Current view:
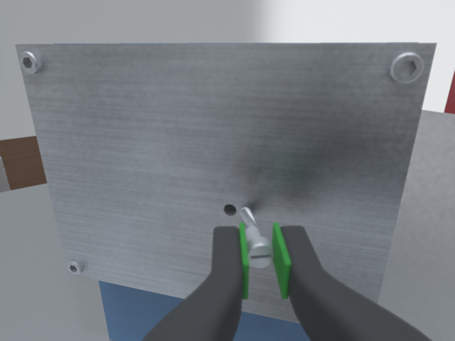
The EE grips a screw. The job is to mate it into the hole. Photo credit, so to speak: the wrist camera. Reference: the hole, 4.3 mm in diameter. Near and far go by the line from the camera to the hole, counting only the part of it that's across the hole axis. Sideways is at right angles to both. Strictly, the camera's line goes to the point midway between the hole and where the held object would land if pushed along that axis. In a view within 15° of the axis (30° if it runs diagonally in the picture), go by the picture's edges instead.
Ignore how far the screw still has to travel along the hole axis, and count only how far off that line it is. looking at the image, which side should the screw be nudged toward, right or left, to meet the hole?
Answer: left

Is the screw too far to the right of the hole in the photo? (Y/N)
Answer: Y

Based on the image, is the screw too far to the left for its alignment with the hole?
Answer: No

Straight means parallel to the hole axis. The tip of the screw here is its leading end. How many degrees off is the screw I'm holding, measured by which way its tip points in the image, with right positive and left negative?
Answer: -21°

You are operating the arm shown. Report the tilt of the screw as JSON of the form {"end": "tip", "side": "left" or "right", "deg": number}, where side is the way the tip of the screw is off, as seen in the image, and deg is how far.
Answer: {"end": "tip", "side": "left", "deg": 21}

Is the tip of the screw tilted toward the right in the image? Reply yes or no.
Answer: no

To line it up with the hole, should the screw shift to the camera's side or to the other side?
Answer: the other side

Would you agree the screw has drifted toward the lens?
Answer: Yes
